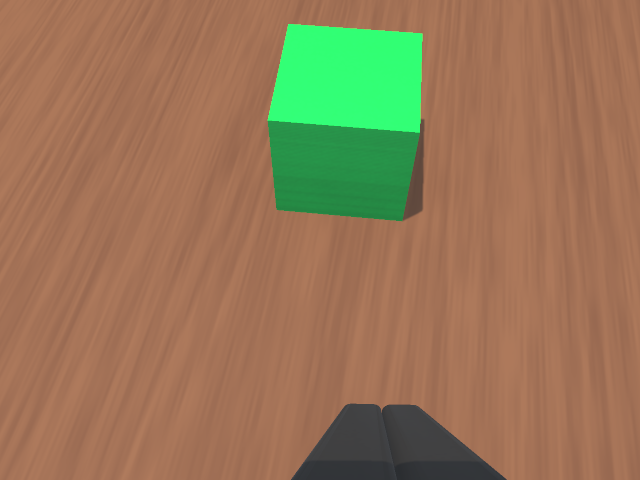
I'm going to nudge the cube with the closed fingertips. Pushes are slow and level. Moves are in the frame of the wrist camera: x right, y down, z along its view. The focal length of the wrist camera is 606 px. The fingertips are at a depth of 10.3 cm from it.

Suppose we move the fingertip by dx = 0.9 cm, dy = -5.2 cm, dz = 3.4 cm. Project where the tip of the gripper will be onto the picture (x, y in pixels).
(405, 144)

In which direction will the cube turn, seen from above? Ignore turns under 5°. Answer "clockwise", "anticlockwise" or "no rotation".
anticlockwise

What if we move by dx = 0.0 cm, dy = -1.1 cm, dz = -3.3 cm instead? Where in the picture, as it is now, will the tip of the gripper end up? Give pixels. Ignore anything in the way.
(410, 406)
